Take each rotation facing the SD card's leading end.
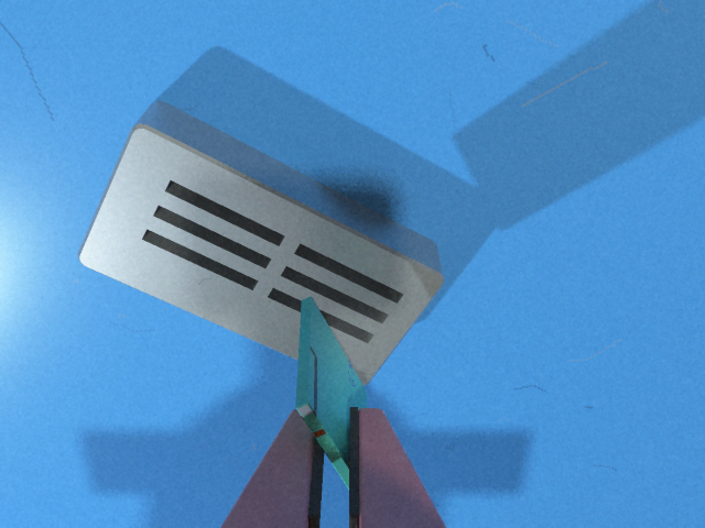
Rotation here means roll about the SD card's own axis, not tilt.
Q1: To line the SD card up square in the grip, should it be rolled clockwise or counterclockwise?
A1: Counterclockwise
